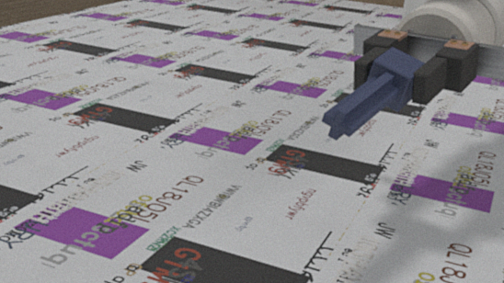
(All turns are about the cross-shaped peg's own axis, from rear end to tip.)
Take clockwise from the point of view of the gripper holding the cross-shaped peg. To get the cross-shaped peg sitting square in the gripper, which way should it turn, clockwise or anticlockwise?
Clockwise
